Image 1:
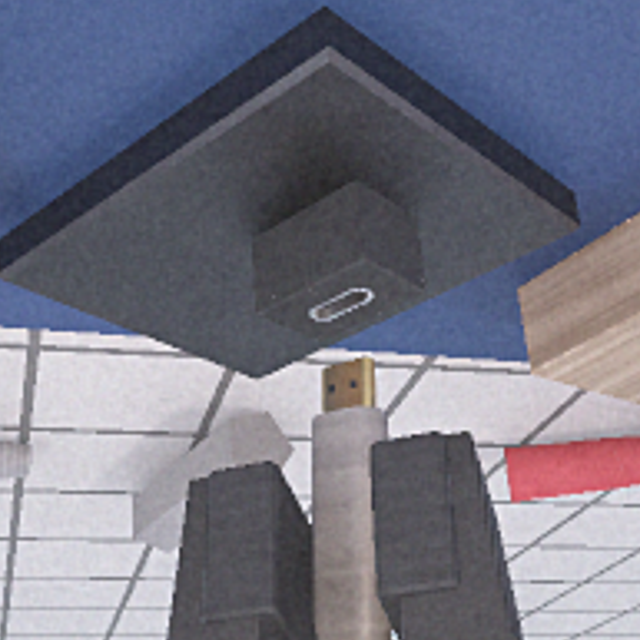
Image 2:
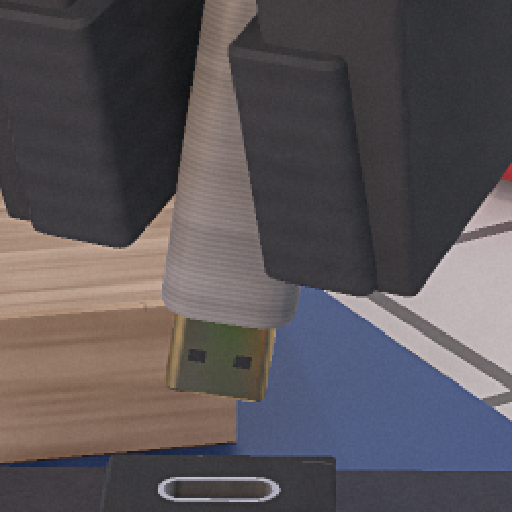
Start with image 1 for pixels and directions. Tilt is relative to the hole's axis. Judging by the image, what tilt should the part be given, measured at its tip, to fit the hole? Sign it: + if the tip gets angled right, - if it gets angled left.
-4°

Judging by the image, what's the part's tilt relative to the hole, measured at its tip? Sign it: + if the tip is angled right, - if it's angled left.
4°

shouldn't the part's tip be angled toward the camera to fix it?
no
